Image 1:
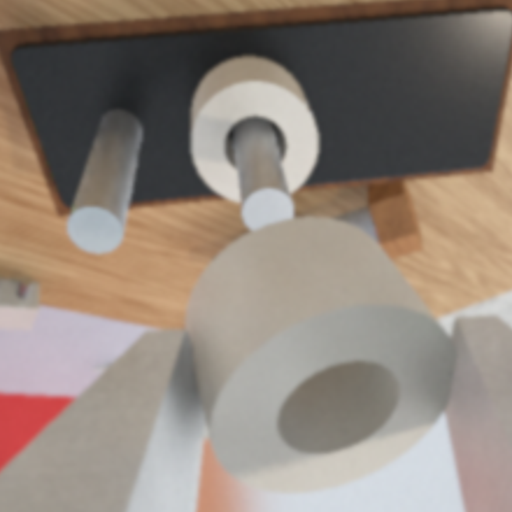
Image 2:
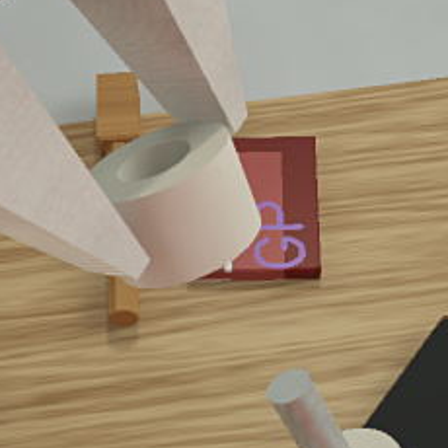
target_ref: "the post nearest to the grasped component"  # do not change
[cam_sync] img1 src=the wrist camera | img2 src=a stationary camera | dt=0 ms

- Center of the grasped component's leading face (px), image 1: [293, 313]
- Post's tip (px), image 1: [268, 212]
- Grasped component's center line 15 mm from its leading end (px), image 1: [328, 387]
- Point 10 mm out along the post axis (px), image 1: [273, 239]
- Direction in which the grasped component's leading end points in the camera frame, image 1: [-0.30, -0.62, 0.73]
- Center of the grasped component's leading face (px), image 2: [189, 245]
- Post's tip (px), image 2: [288, 385]
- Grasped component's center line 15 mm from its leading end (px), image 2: [161, 178]
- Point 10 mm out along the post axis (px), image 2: [269, 353]
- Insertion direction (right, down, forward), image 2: [0.43, 0.64, 0.64]
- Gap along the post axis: 39.0 mm
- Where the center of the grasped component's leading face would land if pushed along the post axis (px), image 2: [269, 380]
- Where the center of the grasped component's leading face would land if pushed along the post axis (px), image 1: [267, 185]
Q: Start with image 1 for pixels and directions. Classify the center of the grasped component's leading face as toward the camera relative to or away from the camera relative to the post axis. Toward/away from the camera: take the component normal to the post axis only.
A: Toward
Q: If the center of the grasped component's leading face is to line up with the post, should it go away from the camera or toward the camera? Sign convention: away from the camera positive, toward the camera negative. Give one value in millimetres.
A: +5.7
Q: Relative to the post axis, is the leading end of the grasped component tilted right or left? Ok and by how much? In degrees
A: Left, 9 degrees
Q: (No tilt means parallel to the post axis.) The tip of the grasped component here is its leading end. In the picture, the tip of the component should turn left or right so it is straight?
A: right
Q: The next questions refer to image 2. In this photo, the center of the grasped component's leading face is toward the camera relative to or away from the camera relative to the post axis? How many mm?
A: Away, 5.1 mm
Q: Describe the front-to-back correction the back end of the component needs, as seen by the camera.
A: Leaning toward the camera
